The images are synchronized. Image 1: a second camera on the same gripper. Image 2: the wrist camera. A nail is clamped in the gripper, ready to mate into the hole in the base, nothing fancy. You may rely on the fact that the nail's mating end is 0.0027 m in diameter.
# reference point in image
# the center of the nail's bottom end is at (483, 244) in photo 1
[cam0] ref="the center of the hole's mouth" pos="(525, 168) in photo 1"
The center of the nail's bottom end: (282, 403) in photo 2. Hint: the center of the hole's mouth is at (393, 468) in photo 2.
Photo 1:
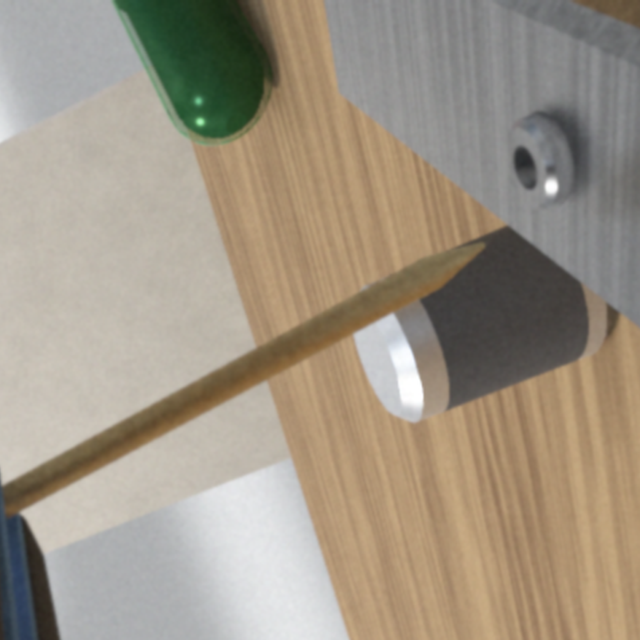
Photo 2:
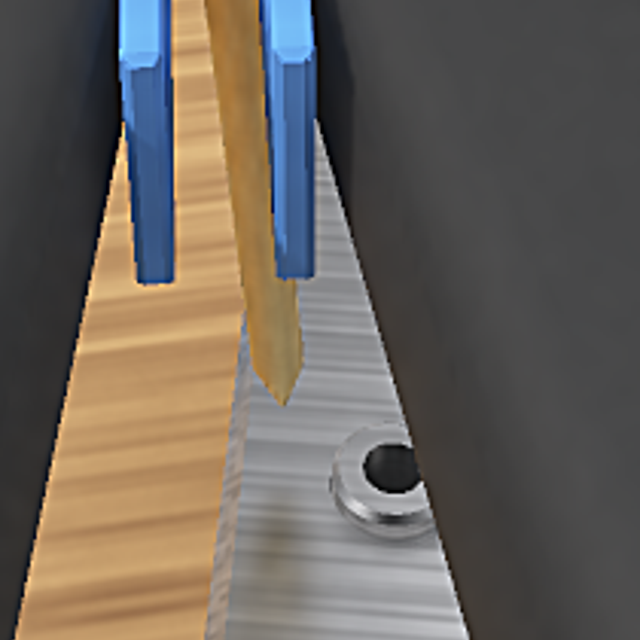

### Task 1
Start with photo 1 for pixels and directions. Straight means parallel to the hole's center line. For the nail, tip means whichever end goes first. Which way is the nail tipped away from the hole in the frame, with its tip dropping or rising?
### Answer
rising
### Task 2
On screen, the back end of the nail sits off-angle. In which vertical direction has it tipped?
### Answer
Down
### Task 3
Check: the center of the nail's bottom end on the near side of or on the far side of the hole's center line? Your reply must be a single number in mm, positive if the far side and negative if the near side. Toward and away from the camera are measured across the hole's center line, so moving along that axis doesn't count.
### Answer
4.8
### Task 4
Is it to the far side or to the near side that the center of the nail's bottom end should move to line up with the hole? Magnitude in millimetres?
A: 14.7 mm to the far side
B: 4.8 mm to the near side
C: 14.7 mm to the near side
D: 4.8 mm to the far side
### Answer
B
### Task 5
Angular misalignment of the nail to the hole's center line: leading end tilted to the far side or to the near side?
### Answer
far side
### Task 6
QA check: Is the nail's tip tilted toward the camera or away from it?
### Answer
The tip is tilted 4° away from the camera.
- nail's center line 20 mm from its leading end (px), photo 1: (241, 374)
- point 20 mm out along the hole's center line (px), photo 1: (246, 289)
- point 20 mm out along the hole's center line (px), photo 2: (402, 198)
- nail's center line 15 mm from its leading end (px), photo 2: (262, 230)
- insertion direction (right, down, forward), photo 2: [0.04, 0.81, 0.59]
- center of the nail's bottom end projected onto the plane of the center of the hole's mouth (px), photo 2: (283, 431)
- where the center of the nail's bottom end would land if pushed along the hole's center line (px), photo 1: (514, 231)
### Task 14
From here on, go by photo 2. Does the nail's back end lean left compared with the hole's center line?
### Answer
yes
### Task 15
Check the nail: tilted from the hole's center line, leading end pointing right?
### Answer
yes
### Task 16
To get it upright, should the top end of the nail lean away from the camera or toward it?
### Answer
away
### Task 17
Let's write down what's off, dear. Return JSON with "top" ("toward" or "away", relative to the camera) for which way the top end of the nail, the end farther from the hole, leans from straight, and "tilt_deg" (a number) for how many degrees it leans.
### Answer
{"top": "toward", "tilt_deg": 7}
